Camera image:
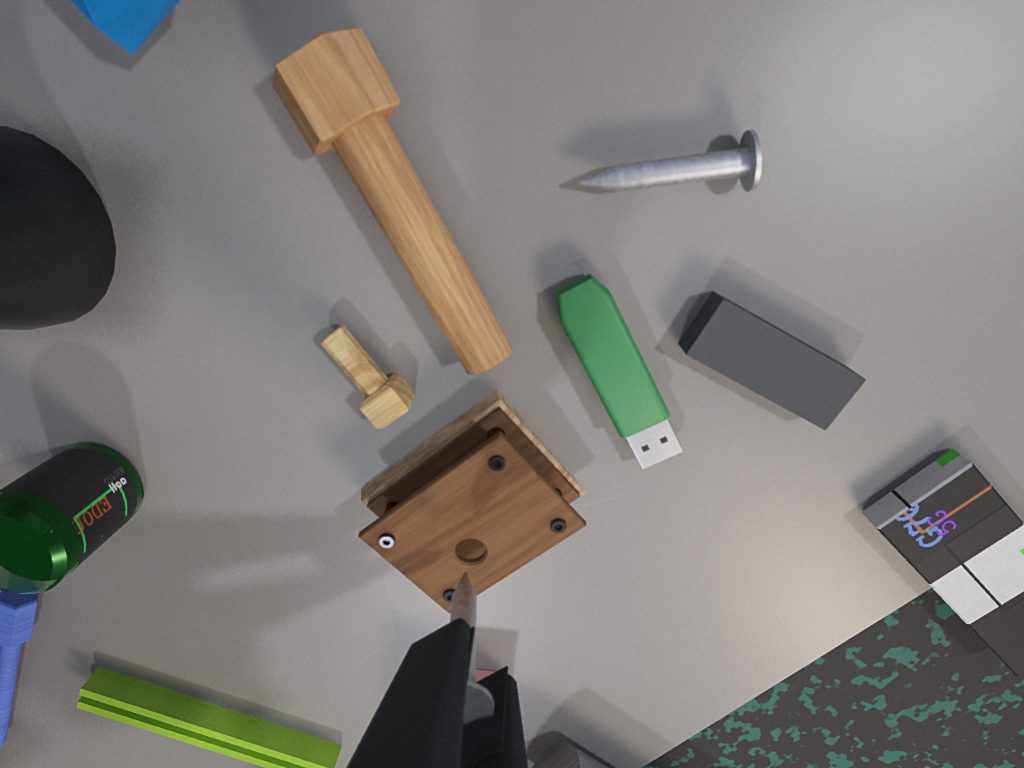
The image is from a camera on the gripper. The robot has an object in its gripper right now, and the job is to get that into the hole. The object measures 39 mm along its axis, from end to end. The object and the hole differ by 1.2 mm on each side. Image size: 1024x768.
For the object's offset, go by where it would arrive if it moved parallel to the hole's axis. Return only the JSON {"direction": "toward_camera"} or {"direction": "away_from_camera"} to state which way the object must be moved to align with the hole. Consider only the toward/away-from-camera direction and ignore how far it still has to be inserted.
{"direction": "away_from_camera"}
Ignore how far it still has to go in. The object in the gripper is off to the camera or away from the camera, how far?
To the camera, 3.8 mm.
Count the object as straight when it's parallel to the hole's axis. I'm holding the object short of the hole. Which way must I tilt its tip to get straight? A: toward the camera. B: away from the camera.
A
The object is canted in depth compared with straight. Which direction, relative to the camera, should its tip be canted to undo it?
Toward the camera
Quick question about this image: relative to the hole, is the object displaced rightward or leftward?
It's displaced leftward.
